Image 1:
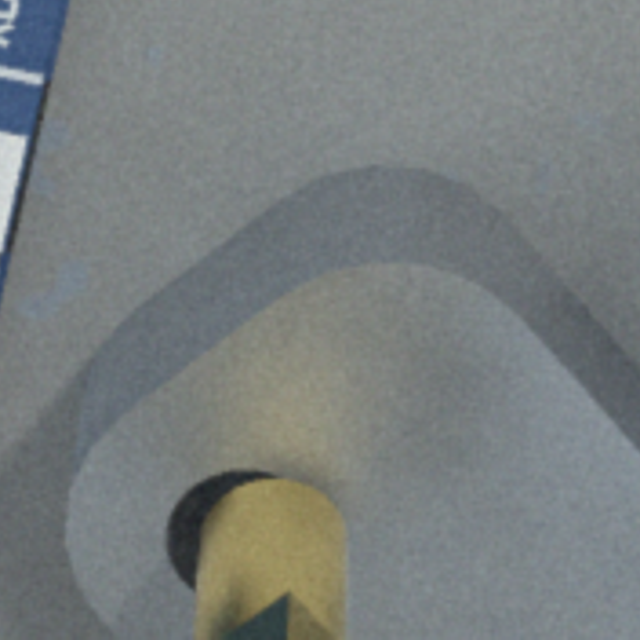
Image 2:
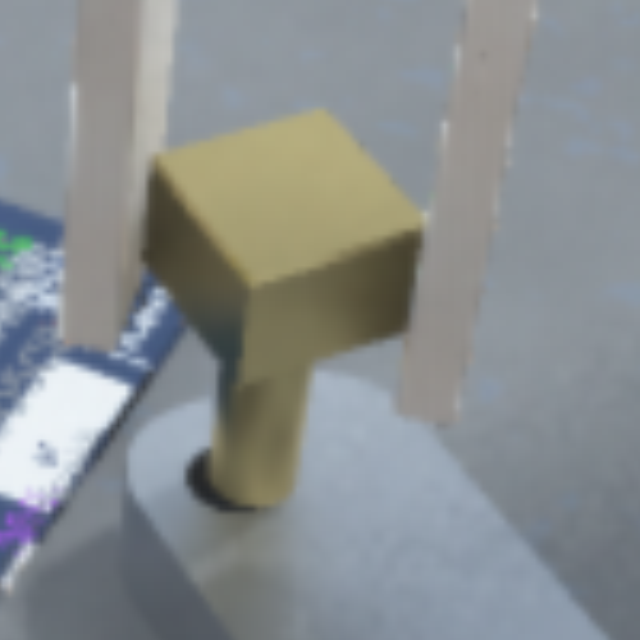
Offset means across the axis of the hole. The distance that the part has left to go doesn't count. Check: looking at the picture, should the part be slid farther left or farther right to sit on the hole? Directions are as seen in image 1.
Farther left
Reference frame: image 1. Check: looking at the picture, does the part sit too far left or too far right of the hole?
Too far right
